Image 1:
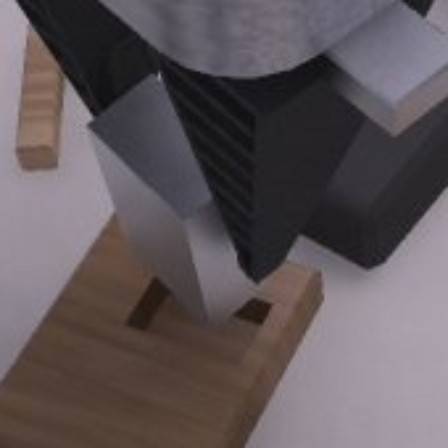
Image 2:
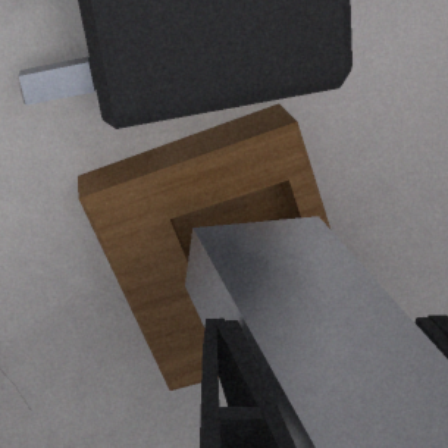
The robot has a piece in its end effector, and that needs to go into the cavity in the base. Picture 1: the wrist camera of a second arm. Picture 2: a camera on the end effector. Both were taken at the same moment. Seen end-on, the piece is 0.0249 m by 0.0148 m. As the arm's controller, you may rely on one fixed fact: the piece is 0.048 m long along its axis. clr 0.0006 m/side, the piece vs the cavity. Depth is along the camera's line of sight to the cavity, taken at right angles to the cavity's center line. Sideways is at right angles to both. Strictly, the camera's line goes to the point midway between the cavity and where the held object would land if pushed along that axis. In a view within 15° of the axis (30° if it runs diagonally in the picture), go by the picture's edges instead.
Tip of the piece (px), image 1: [197, 266]
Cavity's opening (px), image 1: [199, 314]
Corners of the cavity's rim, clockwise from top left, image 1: [161, 265], [273, 304], [239, 366], [124, 324]
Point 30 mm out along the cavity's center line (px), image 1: [178, 225]
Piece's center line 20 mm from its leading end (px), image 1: [186, 221]
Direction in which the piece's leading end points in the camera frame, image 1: [-0.01, 0.38, 0.92]
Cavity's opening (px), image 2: [239, 229]
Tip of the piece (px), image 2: [250, 251]
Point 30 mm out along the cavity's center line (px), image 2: [292, 334]
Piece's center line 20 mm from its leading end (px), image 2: [307, 337]
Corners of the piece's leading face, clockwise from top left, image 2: [192, 227], [318, 216], [303, 273], [184, 285]
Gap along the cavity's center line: 12.1 mm
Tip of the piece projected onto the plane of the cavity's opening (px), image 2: [232, 217]
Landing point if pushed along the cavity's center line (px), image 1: [205, 300]
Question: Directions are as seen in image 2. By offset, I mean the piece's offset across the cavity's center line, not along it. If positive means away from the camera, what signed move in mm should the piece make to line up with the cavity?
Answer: +3.6 mm
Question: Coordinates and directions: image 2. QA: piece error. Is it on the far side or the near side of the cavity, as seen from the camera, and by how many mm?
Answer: Near side, 3.6 mm
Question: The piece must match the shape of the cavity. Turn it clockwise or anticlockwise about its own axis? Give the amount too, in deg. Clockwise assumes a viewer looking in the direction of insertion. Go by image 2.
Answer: 23 degrees anticlockwise
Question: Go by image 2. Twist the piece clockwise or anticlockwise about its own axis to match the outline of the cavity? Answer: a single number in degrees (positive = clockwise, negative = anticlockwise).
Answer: -23
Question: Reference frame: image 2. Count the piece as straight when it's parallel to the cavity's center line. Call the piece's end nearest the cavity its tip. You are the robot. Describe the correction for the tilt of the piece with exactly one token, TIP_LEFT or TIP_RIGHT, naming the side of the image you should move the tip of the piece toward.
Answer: TIP_RIGHT
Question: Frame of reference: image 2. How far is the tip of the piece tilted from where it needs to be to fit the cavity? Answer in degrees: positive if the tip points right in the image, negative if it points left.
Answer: -5°
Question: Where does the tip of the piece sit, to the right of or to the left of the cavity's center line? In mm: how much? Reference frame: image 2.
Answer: 0.0 mm
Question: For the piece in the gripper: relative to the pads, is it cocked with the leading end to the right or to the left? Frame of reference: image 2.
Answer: Left
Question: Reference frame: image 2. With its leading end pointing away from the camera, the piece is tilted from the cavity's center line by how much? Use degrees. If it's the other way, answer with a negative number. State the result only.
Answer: -10
